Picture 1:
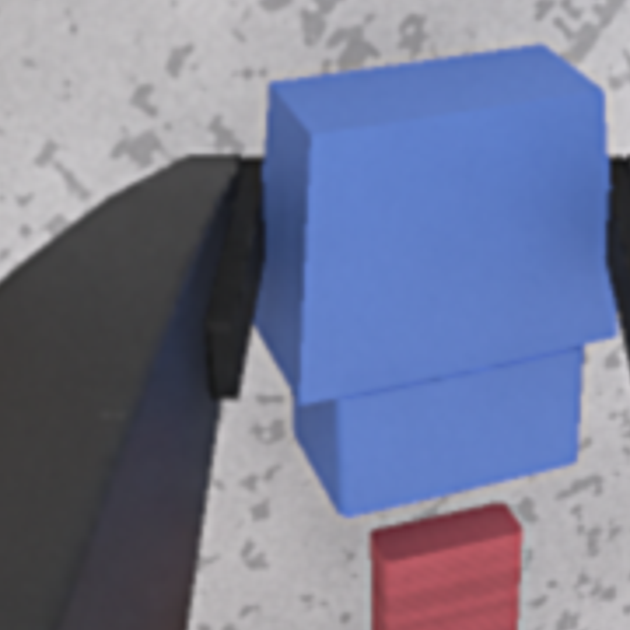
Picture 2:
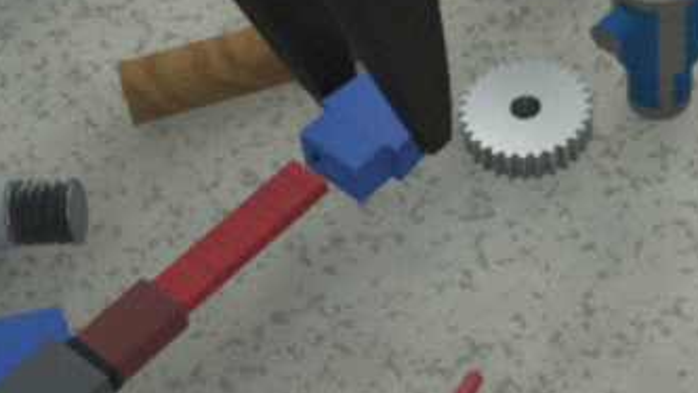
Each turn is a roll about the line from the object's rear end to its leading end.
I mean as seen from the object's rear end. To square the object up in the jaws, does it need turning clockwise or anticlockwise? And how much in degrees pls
clockwise, 21°
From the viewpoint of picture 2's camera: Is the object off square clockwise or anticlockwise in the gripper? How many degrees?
clockwise, 21°
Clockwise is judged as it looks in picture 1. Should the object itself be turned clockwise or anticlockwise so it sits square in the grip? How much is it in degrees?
clockwise, 21°
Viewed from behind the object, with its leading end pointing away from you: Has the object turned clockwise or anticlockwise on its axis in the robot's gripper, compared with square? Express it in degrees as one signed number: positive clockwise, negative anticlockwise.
-21
